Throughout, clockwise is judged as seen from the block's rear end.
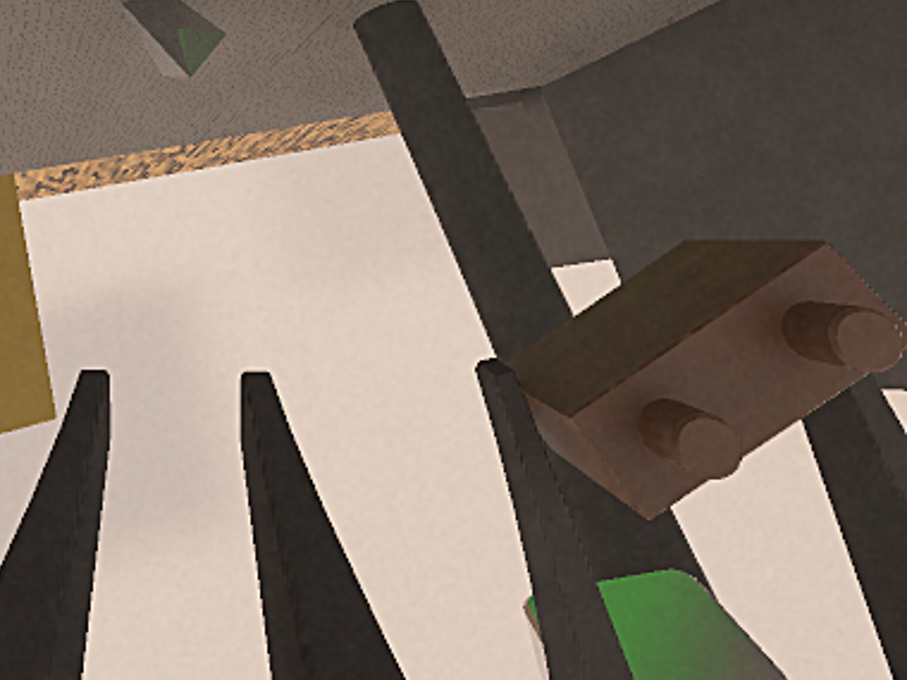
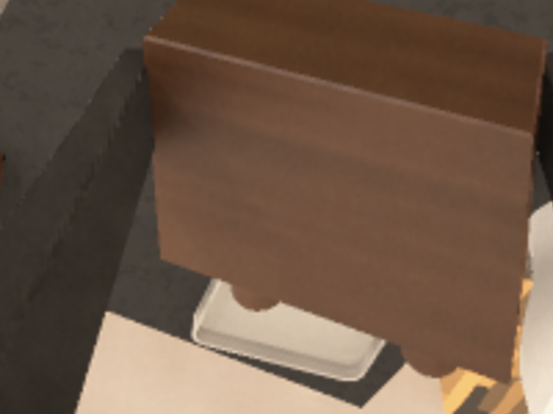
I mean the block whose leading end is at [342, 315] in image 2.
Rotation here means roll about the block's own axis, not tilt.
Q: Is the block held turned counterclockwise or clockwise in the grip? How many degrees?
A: Clockwise, 18.6°
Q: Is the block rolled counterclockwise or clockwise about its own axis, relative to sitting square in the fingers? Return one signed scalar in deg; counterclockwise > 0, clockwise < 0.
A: -18.6
